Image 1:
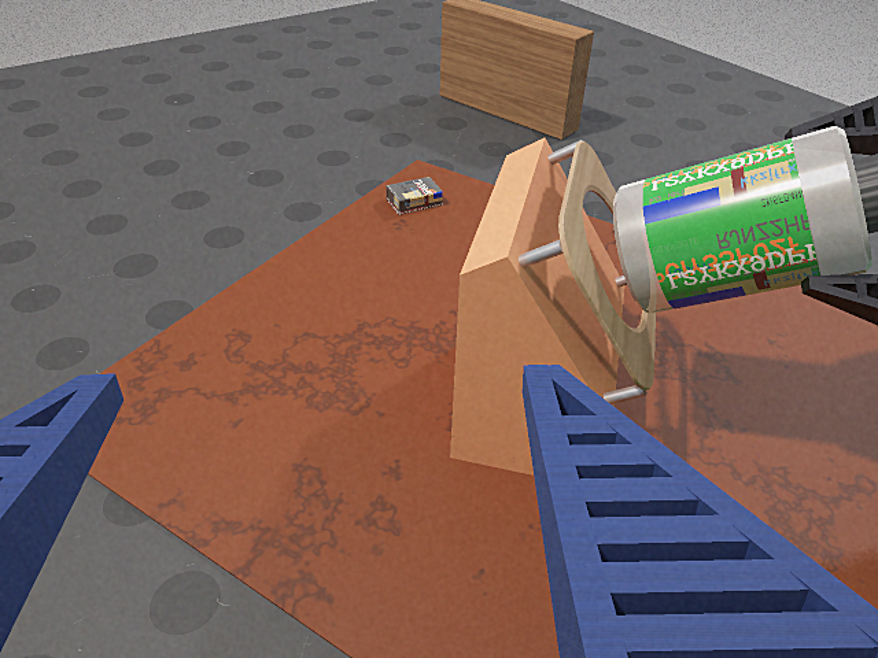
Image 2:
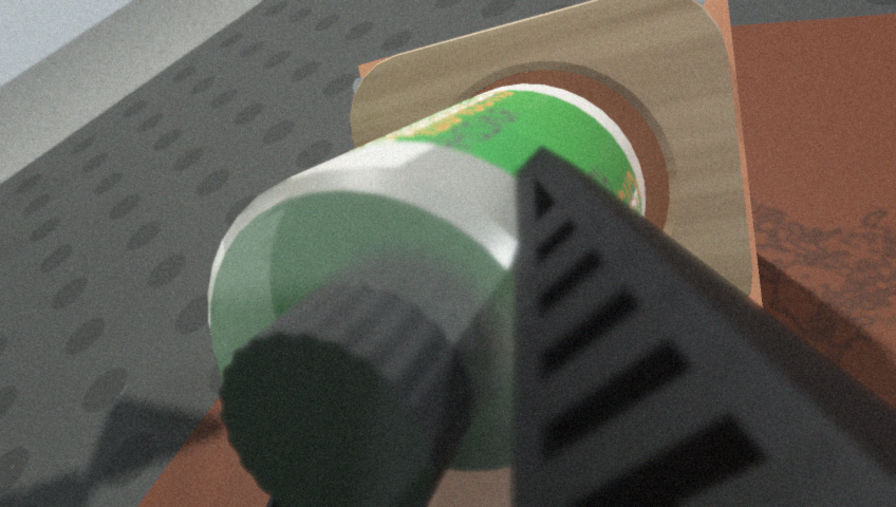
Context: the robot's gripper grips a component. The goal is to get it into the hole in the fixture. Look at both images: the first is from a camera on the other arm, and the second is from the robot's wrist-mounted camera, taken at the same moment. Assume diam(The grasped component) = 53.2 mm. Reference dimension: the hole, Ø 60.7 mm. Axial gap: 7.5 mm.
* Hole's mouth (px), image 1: [616, 258]
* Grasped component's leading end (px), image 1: [632, 250]
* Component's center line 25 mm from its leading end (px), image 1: [695, 236]
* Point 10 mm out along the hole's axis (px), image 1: [639, 250]
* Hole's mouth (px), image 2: [539, 197]
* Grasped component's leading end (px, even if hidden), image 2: [529, 198]
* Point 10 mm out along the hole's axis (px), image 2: [530, 204]
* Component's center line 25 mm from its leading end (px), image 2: [499, 233]
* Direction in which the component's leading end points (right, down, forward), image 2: [0.36, -0.36, 0.86]
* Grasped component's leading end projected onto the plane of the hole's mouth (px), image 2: [536, 192]
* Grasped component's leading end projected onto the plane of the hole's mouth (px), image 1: [615, 257]
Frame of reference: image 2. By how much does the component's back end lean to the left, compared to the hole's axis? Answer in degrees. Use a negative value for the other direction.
+0.7
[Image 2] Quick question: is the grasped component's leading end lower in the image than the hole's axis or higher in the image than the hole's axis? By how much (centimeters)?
Higher, 0.10 cm
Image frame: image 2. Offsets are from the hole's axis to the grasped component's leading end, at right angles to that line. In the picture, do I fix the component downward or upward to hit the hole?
Fix it downward in the picture.
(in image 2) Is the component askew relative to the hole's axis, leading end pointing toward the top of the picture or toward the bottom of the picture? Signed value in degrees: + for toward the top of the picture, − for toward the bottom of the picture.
+6.3
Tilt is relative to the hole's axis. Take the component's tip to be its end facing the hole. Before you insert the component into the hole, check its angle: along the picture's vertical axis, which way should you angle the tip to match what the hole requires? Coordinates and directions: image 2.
Down
